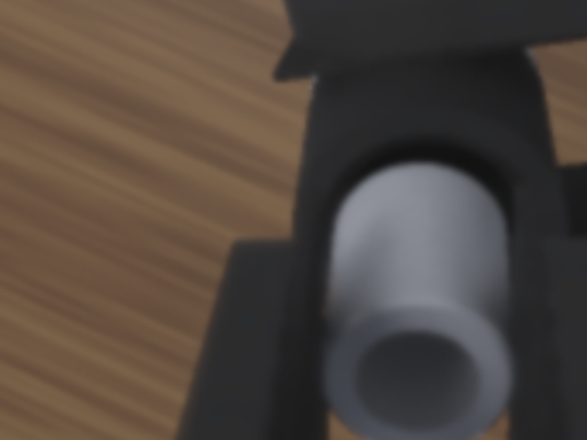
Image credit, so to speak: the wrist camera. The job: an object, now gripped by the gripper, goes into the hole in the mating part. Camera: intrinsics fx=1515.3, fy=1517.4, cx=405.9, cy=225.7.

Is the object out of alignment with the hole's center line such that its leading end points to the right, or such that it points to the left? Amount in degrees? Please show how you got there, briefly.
Leading end at [420, 239]
10 mm back along its center line: [418, 316]
If it were straight, that would be at [421, 311]
The difference has a component of 2.2 px to the left
At about 14.52 px/mm, that's 2.2 / 14.52 = 0.2 mm
Its rear end leans asin(0.2 / 10) = 1° that way, so its leading end points to the right
Final answer: 1° right

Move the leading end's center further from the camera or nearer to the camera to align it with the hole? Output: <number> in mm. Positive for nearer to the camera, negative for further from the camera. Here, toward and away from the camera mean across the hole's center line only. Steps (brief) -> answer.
Leading end at [420, 239], hole at [429, 233]
Gap along the axis ≈ 1.0 mm
Pushed straight in, it lands at [420, 232]
Its miss has a component of 0.5 px nearer to the camera
Scale that way ≈ 11.62 px/mm
Offset = 0.5 / 11.62 = 0.0 mm
Final answer: 0.0

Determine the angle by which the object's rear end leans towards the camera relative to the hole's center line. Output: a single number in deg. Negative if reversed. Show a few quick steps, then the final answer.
Leading end at [420, 239]
10 mm back along its center line: [418, 316]
If it were straight, that would be at [421, 311]
The difference has a component of 4.9 px further from the camera
At about 12.31 px/mm, that's 4.9 / 12.31 = 0.4 mm
Its rear end leans asin(0.4 / 10) = 2° that way, so its leading end points nearer to the camera
Final answer: -2

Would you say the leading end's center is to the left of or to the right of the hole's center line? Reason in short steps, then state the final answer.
Leading end at [420, 239], hole at [429, 233]
Gap along the axis ≈ 1.0 mm
Pushed straight in, it lands at [420, 232]
Its miss has a component of 8.8 px to the left
Scale that way ≈ 13.31 px/mm
Offset = 8.8 / 13.31 = 0.7 mm
Final answer: left
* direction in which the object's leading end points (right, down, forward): [0.02, -0.52, 0.85]
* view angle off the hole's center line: 29°
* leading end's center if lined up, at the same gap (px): [429, 239]
